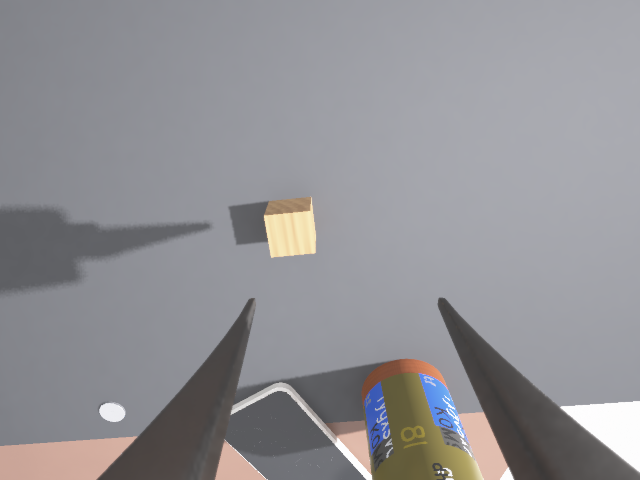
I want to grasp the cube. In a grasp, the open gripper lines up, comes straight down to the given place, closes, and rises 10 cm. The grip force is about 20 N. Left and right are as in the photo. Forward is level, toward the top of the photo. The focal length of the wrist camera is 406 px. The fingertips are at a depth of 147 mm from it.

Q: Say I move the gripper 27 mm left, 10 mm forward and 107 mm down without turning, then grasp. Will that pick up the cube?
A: No.

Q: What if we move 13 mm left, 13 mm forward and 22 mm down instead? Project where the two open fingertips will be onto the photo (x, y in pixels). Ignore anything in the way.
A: (228, 243) and (393, 243)

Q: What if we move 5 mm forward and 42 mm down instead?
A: (268, 242) and (414, 242)
